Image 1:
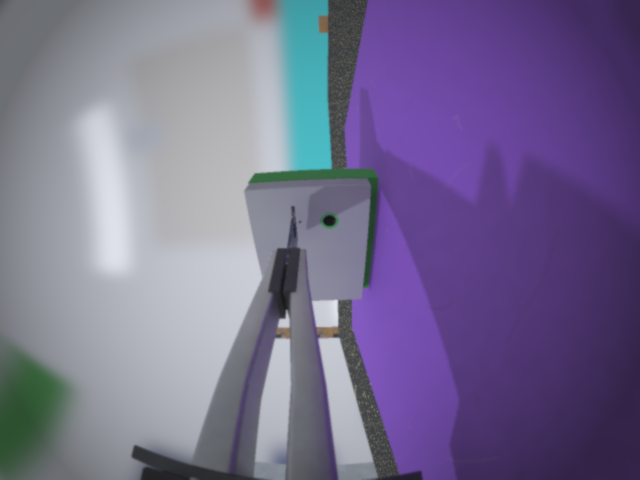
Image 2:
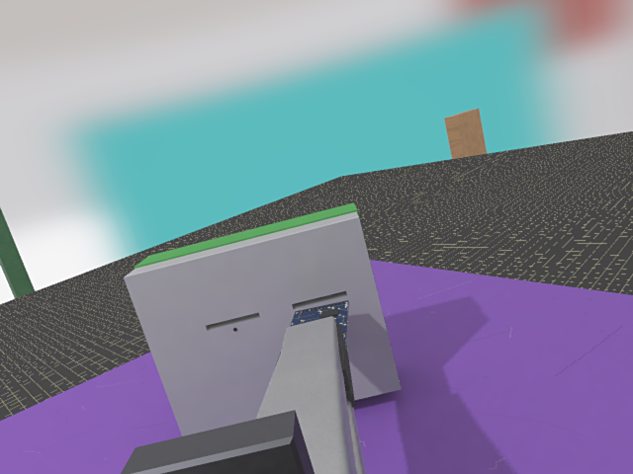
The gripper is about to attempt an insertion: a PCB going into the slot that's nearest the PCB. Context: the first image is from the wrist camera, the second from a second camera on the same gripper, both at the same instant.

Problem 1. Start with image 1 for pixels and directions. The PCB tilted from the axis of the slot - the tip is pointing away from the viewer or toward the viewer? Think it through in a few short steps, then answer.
Tip at (295, 225)
20 mm back along its center line: (293, 242)
If it were straight, that would be at (293, 240)
The difference has a component of 2.4 px away from the viewer
At about 1.2 px/mm, that's 2.4 / 1.2 = 2.0 mm
Its back end leans asin(2.0 / 20) = 6° that way, so its tip points toward the viewer
Answer: toward
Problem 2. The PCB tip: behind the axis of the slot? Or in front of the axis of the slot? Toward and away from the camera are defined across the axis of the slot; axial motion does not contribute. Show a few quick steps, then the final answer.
Image 1: tip at (295, 225), slot at (294, 222)
Image 2: tip at (322, 307), slot at (319, 300)
Let g be the gap along the axis, d the offset away from image 1's camera, and s the offset to the right in image 1
s ≈ 1.1 mm
In image 1 it looks 2.3 mm out along the axis: 0.5 g + 0.86 d = 2.3
In image 2 it looks 1.1 mm across the axis (right is positive): -1.0 d + 0.01 s = 1.1
Solving: g = 6.5 mm, d = -1.1 mm
Answer: in front
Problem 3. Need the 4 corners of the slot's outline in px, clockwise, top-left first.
(290, 206), (294, 206), (297, 237), (294, 237)
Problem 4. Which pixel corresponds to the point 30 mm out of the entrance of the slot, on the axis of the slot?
(290, 244)
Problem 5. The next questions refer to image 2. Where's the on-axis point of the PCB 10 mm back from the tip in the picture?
(320, 315)
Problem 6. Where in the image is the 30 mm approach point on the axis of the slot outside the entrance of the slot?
(320, 324)
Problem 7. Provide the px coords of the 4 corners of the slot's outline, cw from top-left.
(291, 304), (346, 290), (347, 296), (293, 309)
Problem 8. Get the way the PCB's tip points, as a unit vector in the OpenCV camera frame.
[0.10, -0.24, 0.97]
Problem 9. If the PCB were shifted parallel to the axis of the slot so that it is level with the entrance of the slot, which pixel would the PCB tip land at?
(321, 302)
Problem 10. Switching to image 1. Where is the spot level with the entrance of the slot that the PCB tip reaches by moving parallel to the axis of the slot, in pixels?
(295, 221)
